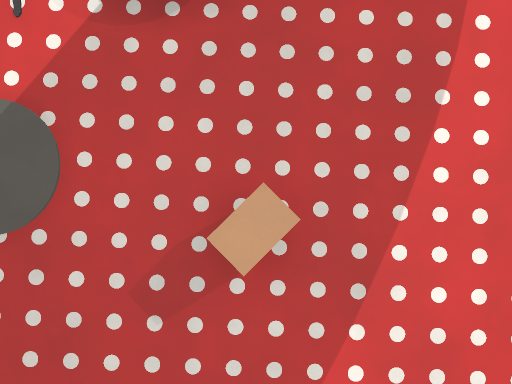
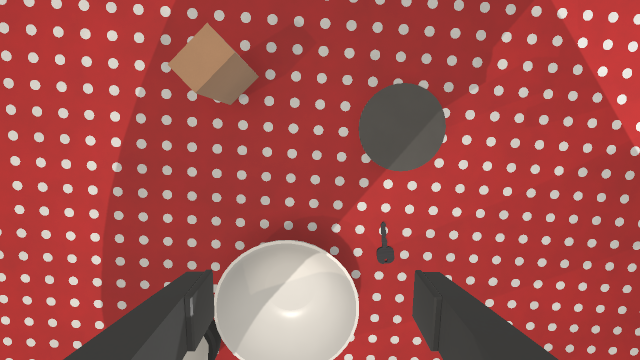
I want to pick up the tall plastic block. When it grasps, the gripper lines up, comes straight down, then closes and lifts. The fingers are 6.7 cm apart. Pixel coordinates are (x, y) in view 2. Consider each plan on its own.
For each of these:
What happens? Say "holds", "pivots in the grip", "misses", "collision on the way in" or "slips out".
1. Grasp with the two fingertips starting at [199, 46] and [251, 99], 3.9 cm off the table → holds
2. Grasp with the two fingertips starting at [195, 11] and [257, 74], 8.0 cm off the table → holds
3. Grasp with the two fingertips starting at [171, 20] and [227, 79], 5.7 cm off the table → collision on the way in
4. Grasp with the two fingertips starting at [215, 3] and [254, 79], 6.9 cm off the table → slips out
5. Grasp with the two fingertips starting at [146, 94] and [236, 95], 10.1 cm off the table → misses
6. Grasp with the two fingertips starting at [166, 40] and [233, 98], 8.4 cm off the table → holds
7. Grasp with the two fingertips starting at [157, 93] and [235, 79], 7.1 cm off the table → collision on the way in
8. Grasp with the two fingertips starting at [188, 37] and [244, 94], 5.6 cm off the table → holds
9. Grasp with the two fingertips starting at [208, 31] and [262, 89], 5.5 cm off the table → holds
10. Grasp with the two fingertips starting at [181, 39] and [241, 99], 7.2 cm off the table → holds
